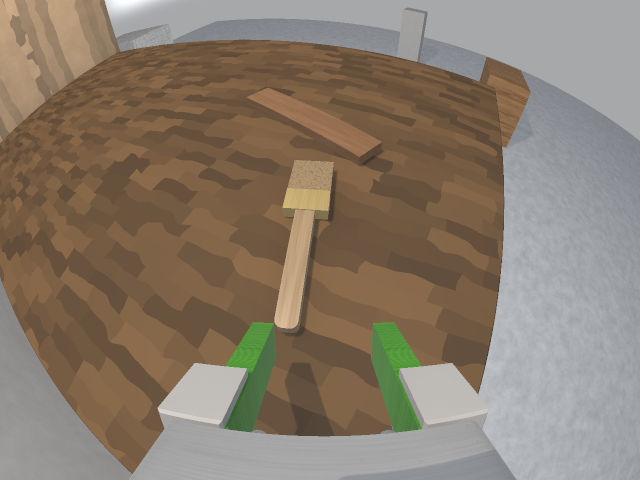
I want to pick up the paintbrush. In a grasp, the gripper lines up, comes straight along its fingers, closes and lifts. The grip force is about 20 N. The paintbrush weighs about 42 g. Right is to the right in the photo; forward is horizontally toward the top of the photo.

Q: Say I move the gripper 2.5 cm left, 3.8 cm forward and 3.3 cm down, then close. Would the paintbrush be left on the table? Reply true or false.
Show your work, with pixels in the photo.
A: Open fingertips: [252, 302] and [327, 303]
Their height above the table: 1.3 cm
Way in: clear.
The fingers overlap it by 0.8 cm from their tips.
Width at the pads: 1.8 cm
Once gripped, the pads press on it head-on.
Weight: about 42 g
Center of mass: [305, 216]
The pads can hold that.
Answer: false
